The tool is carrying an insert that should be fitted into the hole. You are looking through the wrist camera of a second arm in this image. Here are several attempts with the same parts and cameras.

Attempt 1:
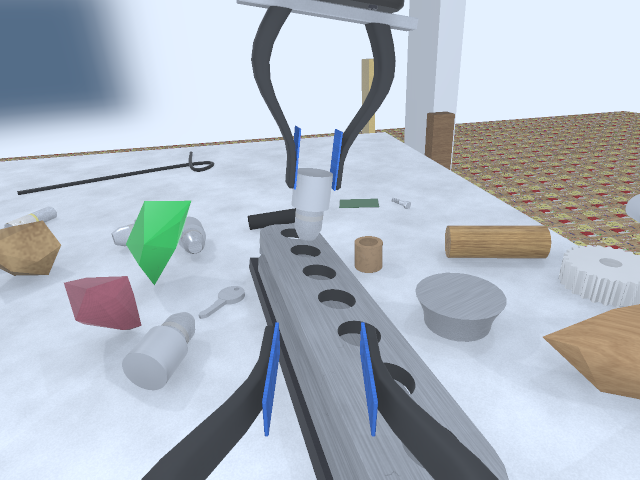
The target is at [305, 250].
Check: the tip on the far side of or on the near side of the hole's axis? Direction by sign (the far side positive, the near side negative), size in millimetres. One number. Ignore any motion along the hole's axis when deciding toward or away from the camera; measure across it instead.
0.0
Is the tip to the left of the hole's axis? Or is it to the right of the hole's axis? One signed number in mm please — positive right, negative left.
0.0
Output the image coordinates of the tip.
[307, 237]
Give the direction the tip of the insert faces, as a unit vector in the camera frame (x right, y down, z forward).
[-0.11, 0.92, 0.37]

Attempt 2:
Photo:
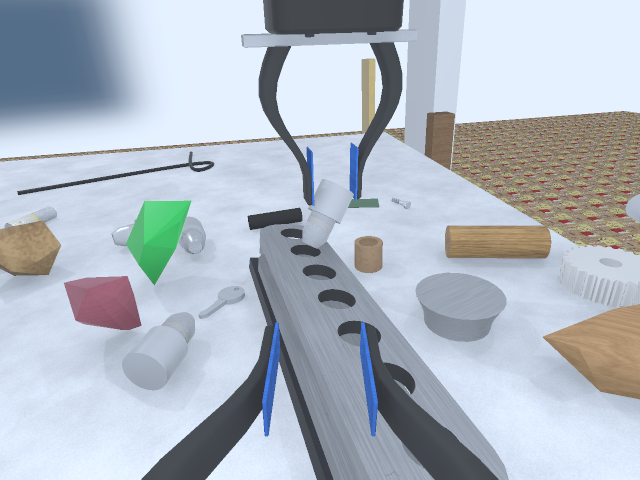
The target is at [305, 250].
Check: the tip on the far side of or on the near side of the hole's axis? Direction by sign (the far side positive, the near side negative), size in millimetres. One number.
3.4
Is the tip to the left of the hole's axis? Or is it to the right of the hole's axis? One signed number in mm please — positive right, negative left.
2.5
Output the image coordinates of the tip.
[309, 245]
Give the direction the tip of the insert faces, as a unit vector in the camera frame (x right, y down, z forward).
[-0.43, 0.90, -0.01]

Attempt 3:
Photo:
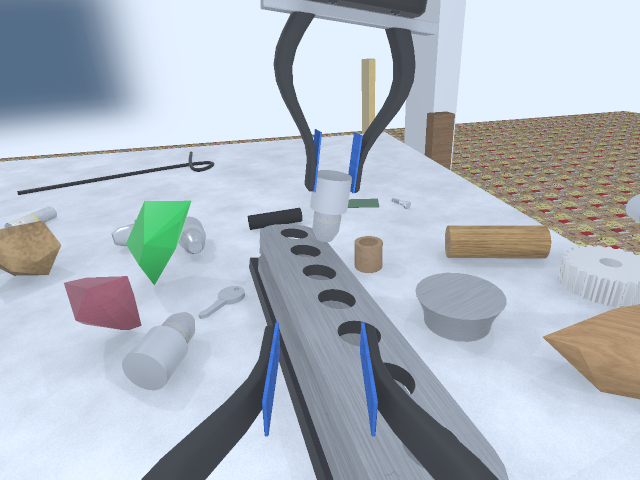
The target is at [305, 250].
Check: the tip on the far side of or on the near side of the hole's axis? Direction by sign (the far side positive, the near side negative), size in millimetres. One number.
3.6
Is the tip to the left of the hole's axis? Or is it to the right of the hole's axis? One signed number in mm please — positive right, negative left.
11.7
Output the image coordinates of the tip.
[324, 238]
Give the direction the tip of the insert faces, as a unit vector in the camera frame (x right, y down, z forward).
[-0.12, 0.90, 0.41]

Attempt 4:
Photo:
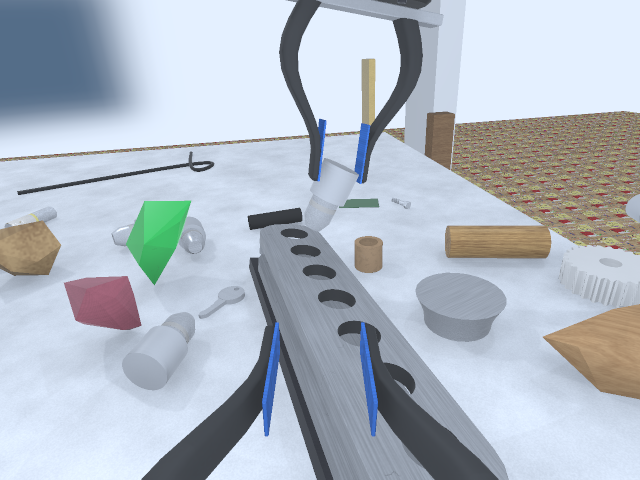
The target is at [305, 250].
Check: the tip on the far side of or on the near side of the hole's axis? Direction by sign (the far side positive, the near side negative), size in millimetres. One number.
1.0
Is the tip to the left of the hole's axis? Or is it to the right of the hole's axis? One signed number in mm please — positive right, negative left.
3.0
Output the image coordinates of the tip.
[312, 227]
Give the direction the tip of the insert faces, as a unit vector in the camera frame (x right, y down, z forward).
[-0.42, 0.86, 0.29]

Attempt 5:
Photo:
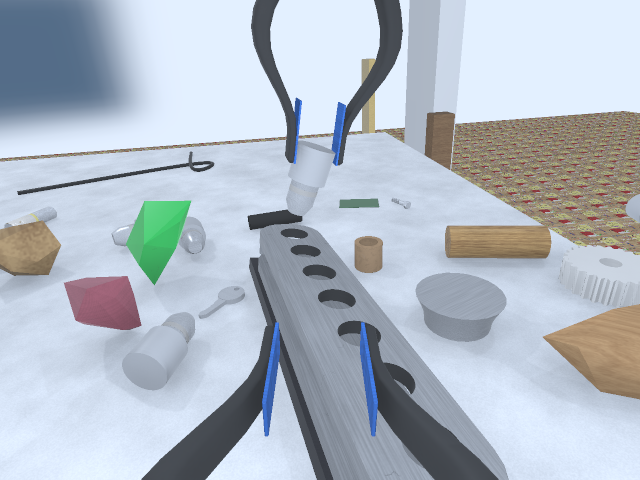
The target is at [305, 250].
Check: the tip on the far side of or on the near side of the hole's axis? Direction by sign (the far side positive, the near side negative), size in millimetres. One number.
1.1
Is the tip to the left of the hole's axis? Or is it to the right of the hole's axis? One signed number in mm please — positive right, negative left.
-8.6
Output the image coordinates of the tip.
[296, 212]
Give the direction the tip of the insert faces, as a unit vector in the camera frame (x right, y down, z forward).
[-0.31, 0.89, 0.34]

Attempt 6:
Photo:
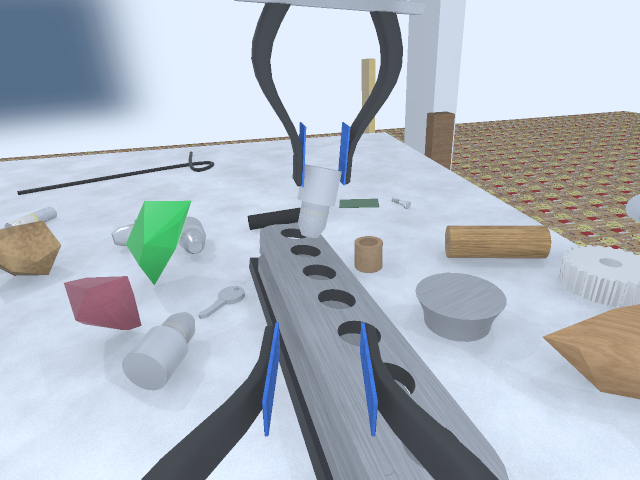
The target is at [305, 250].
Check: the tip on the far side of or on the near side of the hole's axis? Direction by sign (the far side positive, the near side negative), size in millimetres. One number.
-6.6
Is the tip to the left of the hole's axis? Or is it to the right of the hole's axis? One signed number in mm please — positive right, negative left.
1.7
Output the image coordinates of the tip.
[309, 235]
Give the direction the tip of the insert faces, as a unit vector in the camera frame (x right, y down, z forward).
[-0.19, 0.96, 0.19]

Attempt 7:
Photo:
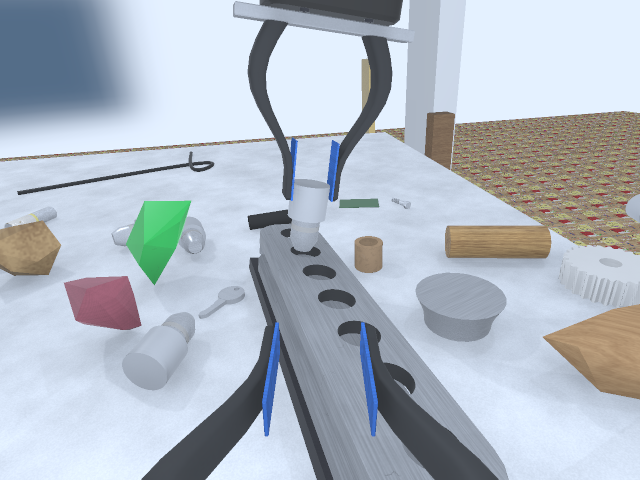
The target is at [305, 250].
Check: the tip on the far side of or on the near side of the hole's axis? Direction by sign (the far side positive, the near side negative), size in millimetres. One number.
-3.9
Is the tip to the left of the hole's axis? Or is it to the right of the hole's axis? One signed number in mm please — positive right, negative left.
-2.3
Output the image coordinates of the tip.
[302, 248]
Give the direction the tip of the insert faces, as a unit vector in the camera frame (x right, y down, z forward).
[-0.14, 0.93, 0.34]

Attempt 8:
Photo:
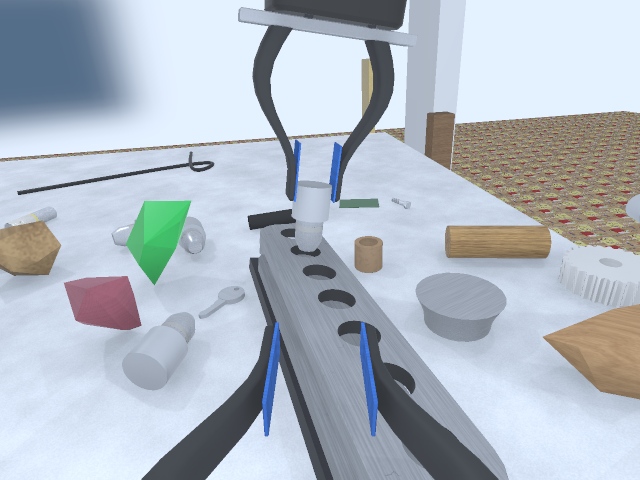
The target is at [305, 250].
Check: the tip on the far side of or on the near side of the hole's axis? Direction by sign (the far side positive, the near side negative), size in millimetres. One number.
0.3
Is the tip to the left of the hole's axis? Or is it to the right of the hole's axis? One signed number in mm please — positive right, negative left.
0.9
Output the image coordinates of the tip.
[307, 248]
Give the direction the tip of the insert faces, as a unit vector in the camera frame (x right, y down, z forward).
[-0.09, 0.95, 0.31]
